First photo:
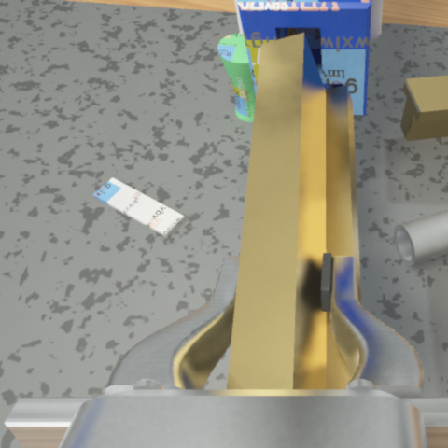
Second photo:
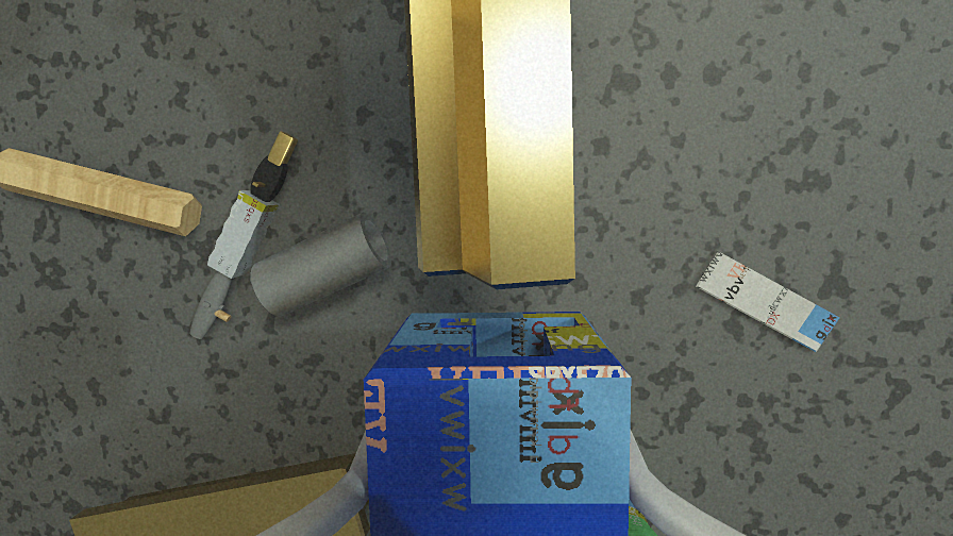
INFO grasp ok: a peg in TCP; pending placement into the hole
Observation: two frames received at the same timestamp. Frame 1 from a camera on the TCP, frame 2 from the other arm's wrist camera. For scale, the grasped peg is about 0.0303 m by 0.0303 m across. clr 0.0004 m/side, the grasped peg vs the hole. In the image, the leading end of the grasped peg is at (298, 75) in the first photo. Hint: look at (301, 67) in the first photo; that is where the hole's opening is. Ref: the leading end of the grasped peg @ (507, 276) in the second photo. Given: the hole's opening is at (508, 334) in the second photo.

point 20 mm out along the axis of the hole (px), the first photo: (298, 105)
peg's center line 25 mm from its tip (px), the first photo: (296, 128)
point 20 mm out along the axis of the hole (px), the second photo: (507, 237)
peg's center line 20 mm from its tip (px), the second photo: (504, 170)
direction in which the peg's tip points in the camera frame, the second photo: [0.04, 0.99, 0.12]
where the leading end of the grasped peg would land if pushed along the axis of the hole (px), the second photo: (508, 342)
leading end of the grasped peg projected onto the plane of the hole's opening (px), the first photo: (300, 52)
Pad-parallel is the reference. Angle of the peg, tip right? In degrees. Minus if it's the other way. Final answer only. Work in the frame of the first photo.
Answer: -1.3
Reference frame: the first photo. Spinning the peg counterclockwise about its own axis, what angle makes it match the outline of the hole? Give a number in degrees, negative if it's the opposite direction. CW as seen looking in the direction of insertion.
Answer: -15.3
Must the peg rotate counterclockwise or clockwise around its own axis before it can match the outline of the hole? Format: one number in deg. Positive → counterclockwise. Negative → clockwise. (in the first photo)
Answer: -15.3
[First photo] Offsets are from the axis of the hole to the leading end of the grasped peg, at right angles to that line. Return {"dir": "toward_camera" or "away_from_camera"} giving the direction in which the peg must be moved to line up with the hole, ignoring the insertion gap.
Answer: {"dir": "away_from_camera"}
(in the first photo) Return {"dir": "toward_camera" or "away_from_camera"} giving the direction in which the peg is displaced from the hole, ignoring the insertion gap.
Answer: {"dir": "toward_camera"}
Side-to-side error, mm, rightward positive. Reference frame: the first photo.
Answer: -1 mm
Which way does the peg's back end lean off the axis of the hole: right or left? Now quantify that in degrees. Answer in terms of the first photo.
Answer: 1.3° right
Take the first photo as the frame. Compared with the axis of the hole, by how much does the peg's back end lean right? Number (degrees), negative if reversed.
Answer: 1.3
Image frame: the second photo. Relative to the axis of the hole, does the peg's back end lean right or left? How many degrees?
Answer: 1.3° left
